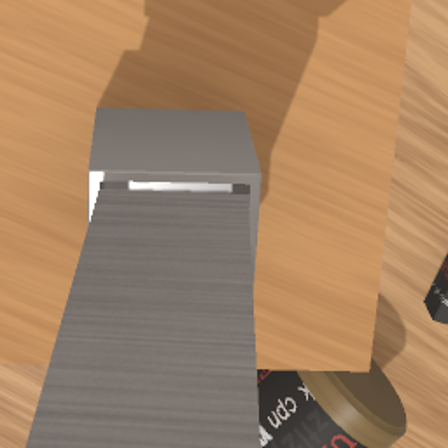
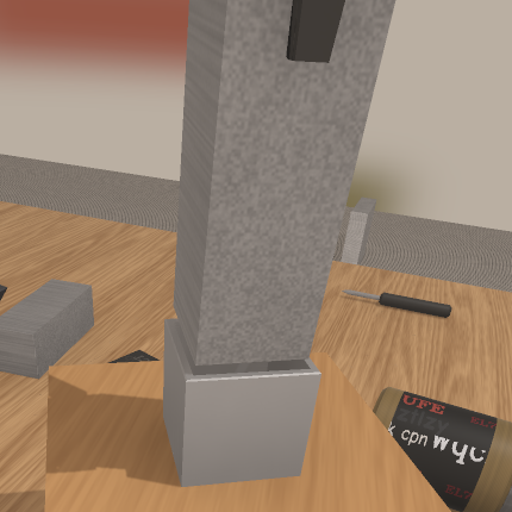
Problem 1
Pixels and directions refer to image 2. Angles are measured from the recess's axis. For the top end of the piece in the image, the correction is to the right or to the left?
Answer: left
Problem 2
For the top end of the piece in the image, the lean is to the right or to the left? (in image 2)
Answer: right
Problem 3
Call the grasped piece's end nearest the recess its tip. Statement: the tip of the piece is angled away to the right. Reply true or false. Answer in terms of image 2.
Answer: false
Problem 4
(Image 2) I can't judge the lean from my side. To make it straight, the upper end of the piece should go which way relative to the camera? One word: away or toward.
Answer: away
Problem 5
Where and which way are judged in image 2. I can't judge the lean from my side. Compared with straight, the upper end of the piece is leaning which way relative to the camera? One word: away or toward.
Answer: toward
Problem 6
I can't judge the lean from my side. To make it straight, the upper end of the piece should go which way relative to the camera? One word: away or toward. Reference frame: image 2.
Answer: away
